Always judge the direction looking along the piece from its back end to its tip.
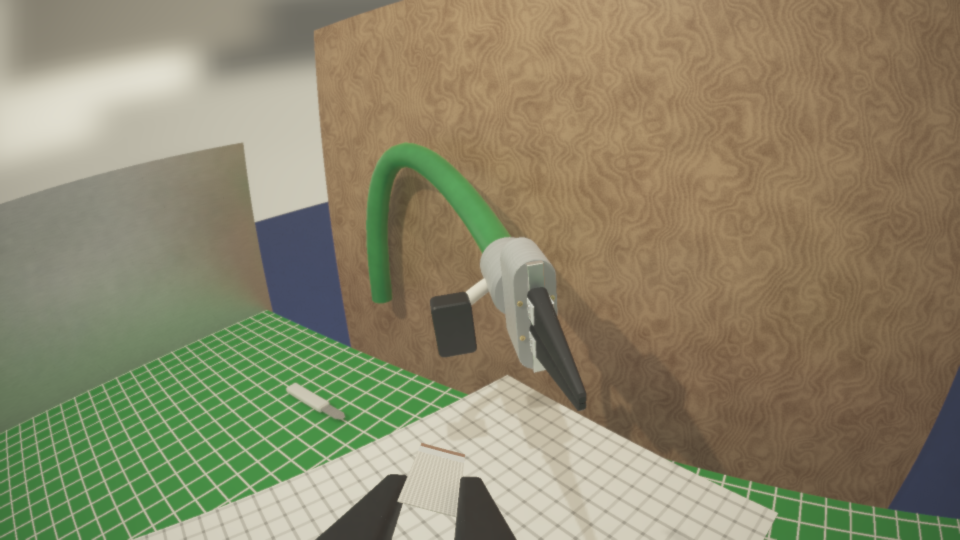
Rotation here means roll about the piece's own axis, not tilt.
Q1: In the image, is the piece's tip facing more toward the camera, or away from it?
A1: away

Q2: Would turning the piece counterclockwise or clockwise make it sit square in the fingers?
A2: counterclockwise

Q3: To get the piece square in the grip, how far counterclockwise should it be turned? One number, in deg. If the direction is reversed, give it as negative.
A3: 15
